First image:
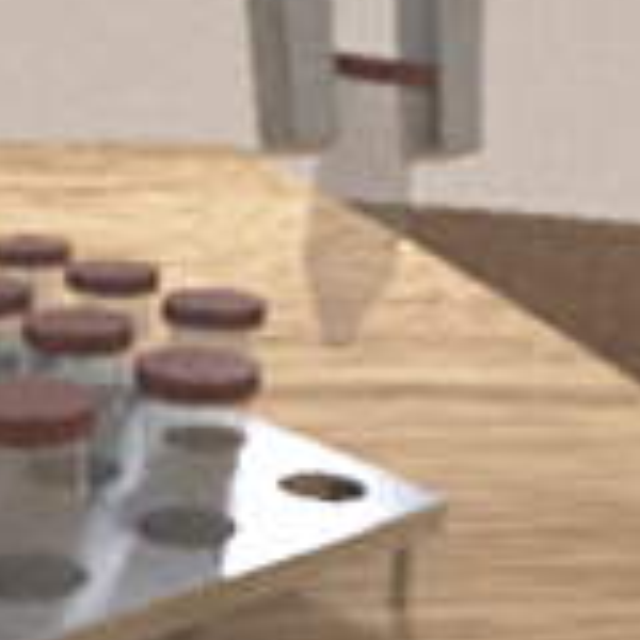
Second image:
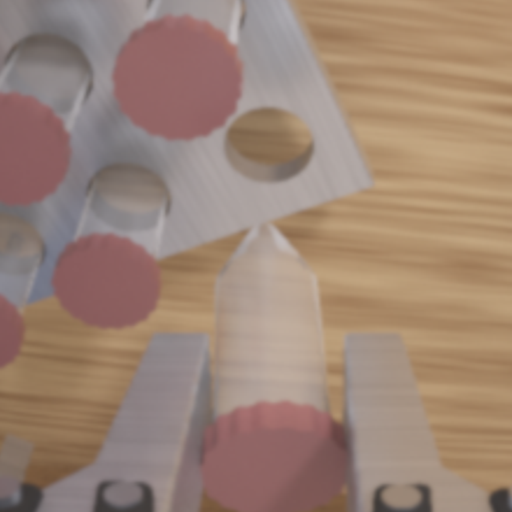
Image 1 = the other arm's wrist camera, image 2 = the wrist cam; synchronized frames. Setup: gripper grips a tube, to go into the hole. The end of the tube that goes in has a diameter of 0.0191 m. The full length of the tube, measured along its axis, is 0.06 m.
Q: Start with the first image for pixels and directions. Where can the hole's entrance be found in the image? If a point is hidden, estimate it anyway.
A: [321, 487]

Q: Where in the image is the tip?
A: [335, 344]

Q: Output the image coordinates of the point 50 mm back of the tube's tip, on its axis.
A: [373, 106]

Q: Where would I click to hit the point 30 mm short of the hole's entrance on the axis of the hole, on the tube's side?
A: [334, 353]

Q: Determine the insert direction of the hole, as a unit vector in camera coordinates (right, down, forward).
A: [-0.09, 0.88, 0.47]

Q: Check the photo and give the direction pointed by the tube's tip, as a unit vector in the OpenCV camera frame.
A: [-0.15, 0.88, 0.45]

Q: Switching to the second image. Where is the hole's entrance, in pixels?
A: [268, 146]

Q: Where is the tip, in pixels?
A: [263, 231]

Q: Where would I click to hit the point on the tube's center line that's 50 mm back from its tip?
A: [272, 424]

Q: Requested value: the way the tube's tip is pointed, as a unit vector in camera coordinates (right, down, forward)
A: [-0.07, -0.64, 0.76]

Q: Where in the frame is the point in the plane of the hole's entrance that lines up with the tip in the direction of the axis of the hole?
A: [268, 146]

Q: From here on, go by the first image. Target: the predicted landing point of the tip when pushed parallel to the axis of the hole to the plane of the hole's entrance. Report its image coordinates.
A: [321, 487]

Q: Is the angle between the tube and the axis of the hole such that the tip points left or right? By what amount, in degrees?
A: left, 3°

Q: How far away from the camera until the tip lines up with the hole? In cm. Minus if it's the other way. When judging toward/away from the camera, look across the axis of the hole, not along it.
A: 0.01

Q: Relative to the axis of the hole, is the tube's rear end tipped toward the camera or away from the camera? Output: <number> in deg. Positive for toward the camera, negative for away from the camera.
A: -1

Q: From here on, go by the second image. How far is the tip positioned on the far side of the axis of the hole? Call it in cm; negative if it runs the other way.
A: 0.01

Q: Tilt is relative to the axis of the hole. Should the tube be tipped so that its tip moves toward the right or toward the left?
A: Its tip should move toward the right.

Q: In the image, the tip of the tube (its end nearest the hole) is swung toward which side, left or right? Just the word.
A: left
